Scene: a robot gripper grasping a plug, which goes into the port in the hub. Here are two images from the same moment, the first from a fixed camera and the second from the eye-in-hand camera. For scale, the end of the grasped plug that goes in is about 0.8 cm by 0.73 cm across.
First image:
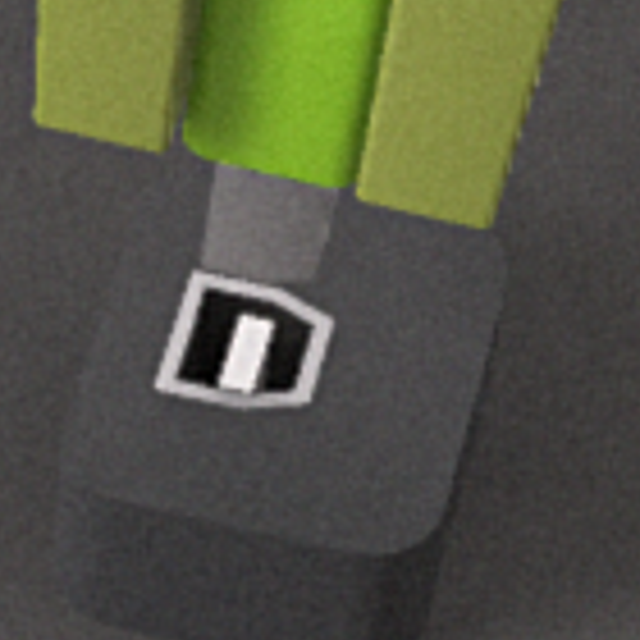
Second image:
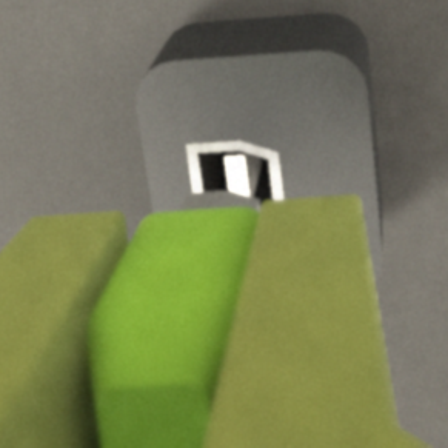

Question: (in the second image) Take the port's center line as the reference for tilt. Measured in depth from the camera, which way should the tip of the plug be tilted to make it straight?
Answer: Toward the camera
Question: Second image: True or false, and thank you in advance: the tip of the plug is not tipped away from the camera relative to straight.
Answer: False
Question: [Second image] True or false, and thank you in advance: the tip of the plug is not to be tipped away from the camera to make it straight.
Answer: True
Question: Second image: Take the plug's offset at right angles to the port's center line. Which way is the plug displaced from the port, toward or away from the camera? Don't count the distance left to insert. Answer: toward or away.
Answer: toward
